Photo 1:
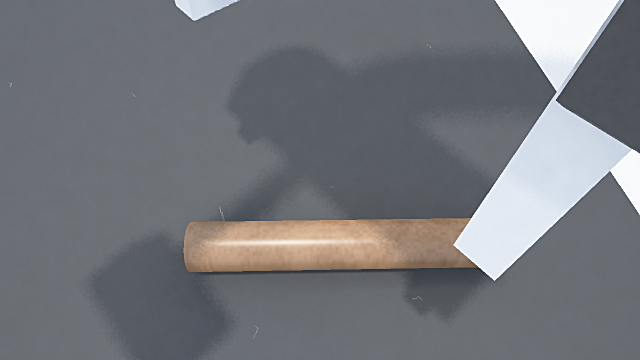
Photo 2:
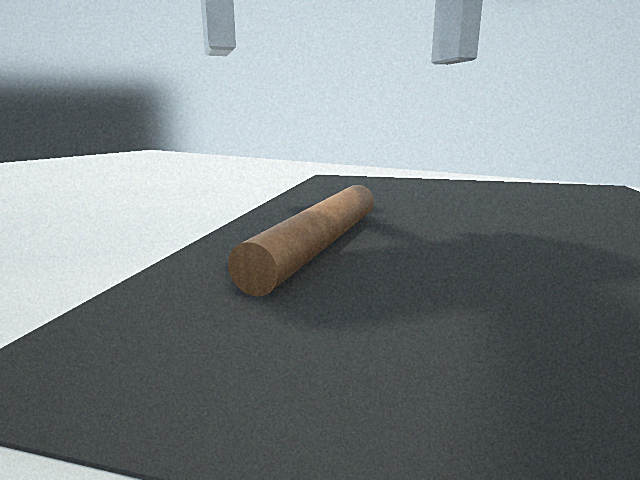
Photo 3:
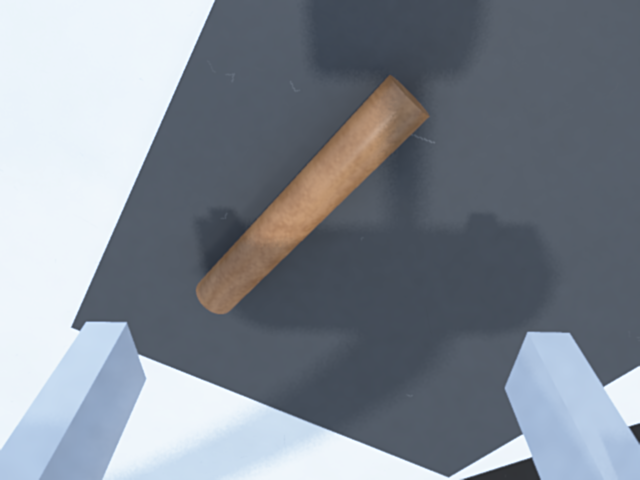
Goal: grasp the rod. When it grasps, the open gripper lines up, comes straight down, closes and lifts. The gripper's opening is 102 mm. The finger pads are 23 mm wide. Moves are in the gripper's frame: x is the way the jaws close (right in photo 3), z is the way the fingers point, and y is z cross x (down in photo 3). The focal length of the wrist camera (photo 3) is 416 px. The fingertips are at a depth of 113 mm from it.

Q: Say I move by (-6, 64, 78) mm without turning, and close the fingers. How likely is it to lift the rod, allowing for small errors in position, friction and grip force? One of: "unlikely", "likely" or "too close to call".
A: unlikely

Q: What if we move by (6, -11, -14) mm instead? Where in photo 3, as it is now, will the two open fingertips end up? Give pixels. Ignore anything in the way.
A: (130, 367) and (577, 378)

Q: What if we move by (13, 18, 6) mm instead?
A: (200, 374) and (532, 383)

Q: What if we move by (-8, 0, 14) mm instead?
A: (130, 313) and (470, 320)

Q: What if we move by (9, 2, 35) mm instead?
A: (204, 274) and (502, 280)

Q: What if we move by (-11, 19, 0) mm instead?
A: (119, 391) and (460, 400)

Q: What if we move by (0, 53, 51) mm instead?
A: (211, 340) and (440, 346)
